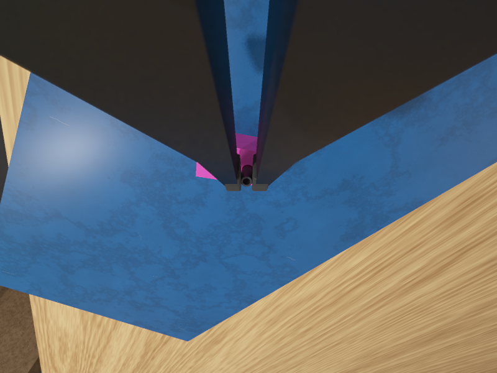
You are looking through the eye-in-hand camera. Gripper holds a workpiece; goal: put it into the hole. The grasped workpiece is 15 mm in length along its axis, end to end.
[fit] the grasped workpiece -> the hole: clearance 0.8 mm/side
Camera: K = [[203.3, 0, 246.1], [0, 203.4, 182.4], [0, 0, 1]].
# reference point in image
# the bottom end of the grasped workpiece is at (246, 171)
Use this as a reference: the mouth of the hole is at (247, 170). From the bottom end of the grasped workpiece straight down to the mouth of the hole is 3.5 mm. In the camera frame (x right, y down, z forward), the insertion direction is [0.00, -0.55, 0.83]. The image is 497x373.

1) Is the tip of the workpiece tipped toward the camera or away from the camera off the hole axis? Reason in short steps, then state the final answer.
If it were straight, the workpiece would be seen about 30° from end-on
It's seen about 24° from end-on
Its rear end leans 30 - 24 = 6° toward the camera, so its tip points away from the camera
So: away

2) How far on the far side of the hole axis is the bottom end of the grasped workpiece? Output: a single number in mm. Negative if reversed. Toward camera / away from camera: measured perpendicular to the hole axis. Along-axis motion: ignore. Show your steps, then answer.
Tip at (246, 171), hole at (247, 170)
Gap along the axis ≈ 3.5 mm
Pushed straight in, it lands at (246, 168)
Its miss has a component of 1.2 px toward the camera
Scale that way ≈ 1.26 px/mm
Offset = 1.2 / 1.26 = 1.0 mm
So: -1.0

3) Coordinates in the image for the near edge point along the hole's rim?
(247, 164)

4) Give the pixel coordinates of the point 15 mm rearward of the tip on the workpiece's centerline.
(246, 181)

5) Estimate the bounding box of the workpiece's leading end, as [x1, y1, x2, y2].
[241, 166, 251, 176]

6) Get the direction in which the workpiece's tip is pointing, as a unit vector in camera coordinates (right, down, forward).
[0.01, -0.46, 0.89]

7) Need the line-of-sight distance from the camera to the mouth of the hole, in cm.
14.0 cm

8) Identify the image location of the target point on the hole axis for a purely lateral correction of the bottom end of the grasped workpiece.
(247, 172)
